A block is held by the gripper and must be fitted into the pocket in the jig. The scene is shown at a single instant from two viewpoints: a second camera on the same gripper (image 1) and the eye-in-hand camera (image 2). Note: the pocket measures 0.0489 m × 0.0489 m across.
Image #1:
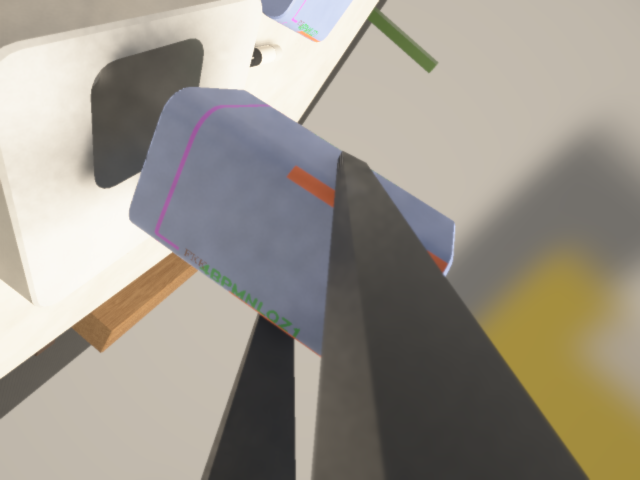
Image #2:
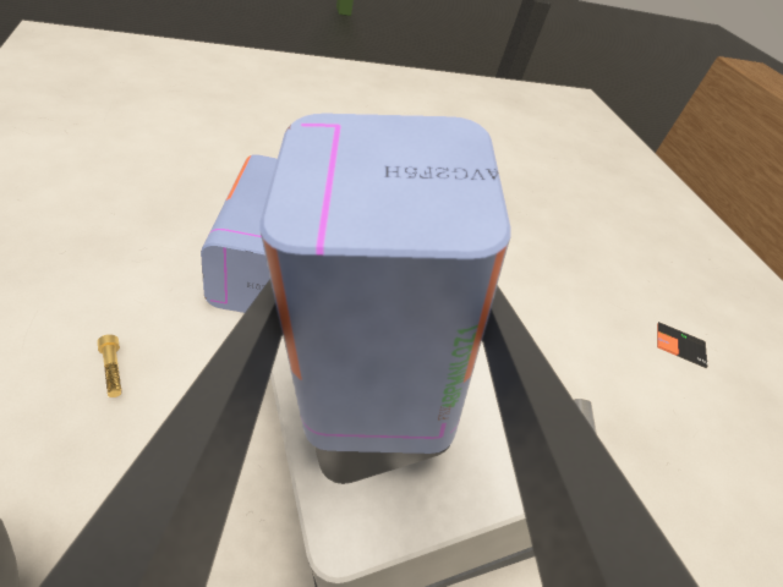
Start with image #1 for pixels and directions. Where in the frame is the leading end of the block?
[191, 152]
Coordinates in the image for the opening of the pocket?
[151, 115]
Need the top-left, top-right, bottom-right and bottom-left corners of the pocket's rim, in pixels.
[89, 67], [207, 33], [190, 144], [95, 197]
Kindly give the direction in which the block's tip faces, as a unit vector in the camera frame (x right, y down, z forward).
[-0.83, -0.55, 0.13]
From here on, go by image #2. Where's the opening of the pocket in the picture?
[374, 407]
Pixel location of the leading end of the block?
[381, 384]
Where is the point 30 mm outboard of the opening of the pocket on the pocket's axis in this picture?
[374, 362]
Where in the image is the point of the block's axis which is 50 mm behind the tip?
[383, 286]
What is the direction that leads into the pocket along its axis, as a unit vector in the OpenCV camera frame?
[-0.02, 0.67, 0.74]
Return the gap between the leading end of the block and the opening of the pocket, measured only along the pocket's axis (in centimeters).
2.08 cm
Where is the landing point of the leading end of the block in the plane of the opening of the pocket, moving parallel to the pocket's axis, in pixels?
[380, 413]
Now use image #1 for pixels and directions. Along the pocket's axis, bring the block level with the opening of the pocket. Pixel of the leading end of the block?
[144, 121]
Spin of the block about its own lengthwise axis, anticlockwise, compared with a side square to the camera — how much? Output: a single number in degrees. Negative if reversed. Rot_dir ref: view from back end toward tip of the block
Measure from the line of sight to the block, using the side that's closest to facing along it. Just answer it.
25
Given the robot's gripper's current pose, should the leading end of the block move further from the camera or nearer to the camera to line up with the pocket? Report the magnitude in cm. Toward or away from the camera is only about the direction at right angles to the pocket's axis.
further, 0.13 cm
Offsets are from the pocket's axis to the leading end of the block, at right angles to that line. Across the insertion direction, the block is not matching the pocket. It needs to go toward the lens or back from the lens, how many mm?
Back from the lens, 1.3 mm.
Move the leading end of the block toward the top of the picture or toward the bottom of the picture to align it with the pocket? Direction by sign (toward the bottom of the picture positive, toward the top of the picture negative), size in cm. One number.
-0.32
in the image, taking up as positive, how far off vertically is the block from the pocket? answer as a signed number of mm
-3.2 mm
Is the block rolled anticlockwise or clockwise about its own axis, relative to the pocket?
clockwise
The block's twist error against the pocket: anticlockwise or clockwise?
The twist error is clockwise.
